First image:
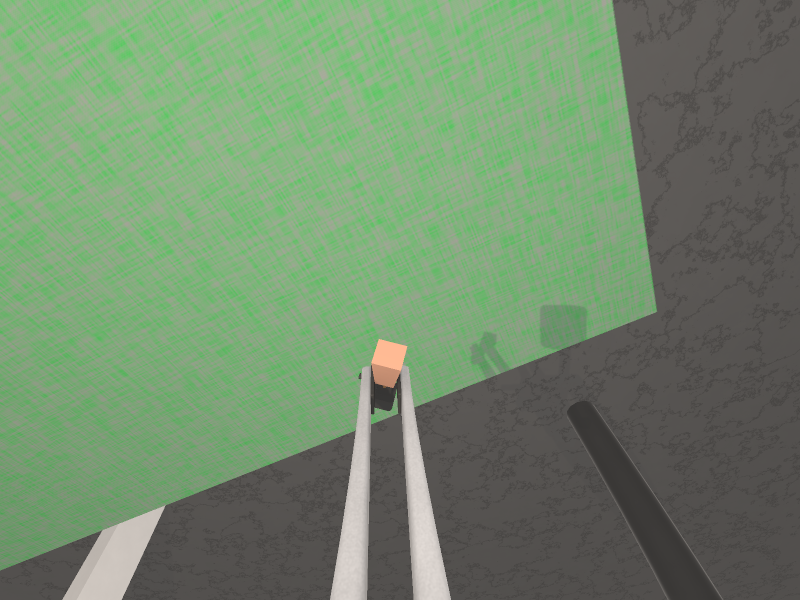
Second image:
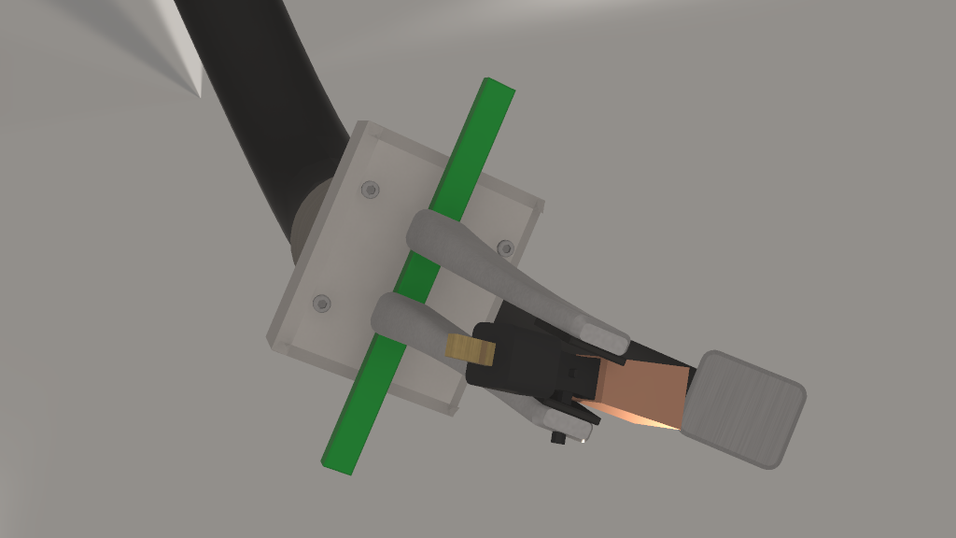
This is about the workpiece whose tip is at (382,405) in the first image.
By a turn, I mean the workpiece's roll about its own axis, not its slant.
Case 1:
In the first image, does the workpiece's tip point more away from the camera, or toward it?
Away

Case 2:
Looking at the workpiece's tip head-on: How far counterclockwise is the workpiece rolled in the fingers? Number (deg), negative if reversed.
16

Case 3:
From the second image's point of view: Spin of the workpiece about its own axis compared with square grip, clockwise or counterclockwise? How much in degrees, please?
16° counterclockwise

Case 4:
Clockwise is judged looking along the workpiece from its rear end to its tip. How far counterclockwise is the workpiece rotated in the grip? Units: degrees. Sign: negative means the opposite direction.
-16

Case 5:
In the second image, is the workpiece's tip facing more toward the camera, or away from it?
Toward
